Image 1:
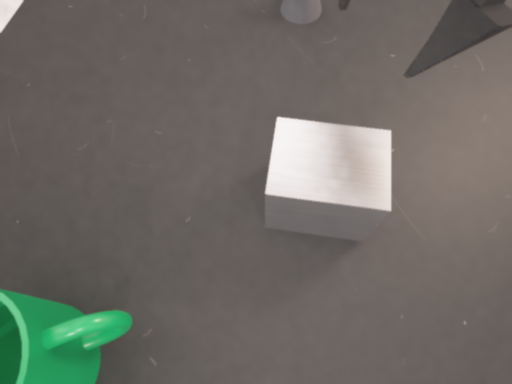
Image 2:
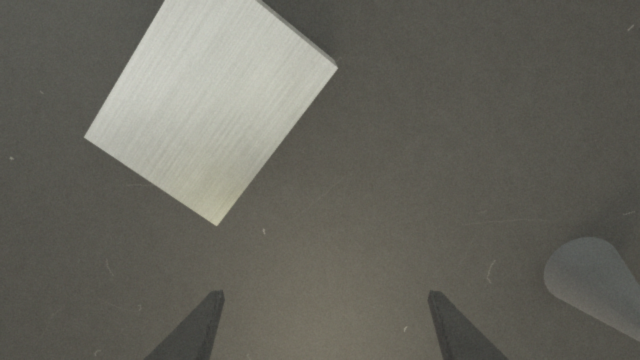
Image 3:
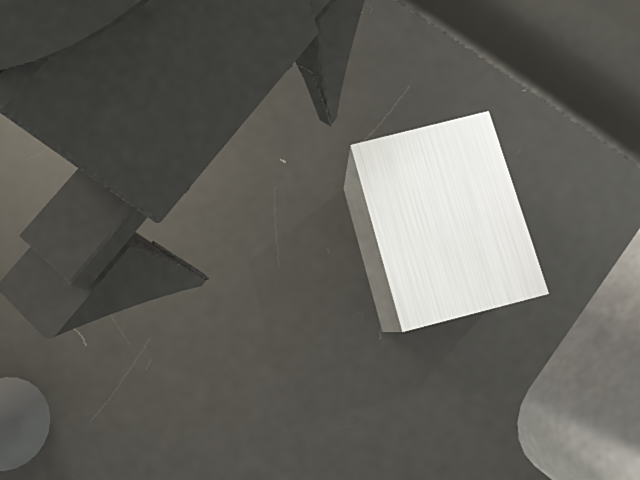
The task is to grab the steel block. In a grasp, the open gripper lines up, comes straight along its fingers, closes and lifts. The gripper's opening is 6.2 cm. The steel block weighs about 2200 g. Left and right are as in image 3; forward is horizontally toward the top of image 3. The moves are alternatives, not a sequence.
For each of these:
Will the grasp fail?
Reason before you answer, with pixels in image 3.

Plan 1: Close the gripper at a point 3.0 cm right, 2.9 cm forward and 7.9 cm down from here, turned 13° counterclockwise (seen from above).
Open fingertips: (321, 239) and (373, 124)
Their height above the table: 2.5 cm
Way in: clear.
The fingers overlap it by 1.6 cm from their tips.
They meet a corner or a slope.
That's too steep for friction to hold.
Answer: Yes.

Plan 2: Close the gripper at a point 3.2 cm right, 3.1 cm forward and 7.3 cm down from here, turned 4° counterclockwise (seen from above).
Open fingertips: (315, 226) and (386, 118)
Their height above the table: 3.1 cm
Way in: clear.
The fingers overlap it by 1.5 cm from their tips.
They meet a corner or a slope.
That's too steep for friction to hold.
Answer: Yes.
